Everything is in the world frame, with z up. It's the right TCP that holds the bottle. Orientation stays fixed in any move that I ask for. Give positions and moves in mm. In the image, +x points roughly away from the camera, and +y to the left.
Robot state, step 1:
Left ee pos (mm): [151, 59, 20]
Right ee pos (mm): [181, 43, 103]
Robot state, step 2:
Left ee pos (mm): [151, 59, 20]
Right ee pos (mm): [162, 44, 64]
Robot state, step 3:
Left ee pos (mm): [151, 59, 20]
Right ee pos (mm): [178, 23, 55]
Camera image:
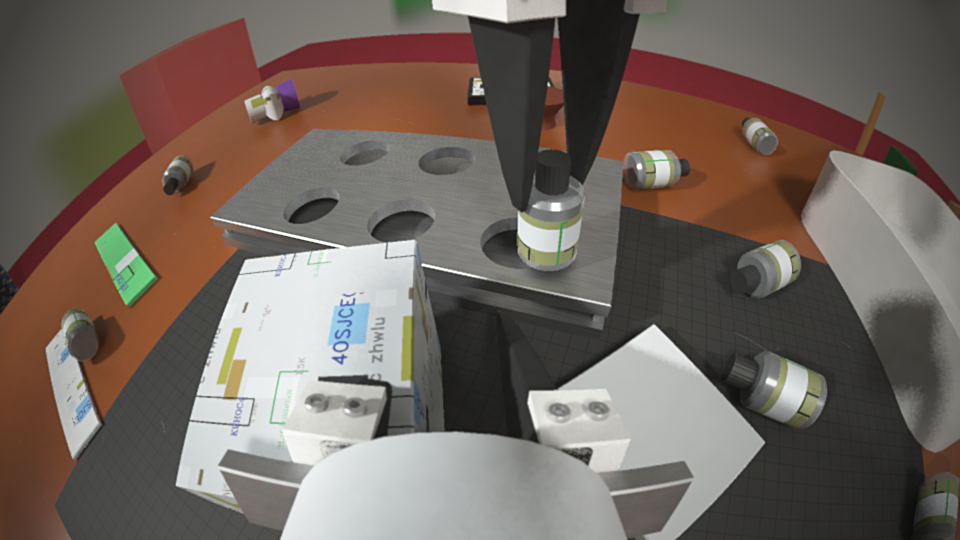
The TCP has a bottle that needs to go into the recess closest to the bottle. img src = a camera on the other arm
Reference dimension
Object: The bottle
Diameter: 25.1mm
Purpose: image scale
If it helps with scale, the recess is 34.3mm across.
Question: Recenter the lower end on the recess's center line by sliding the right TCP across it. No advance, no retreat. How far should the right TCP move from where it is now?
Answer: [10, 11, 0]
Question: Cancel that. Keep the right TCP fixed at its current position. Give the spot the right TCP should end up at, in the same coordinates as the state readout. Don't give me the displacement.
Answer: [178, 23, 55]
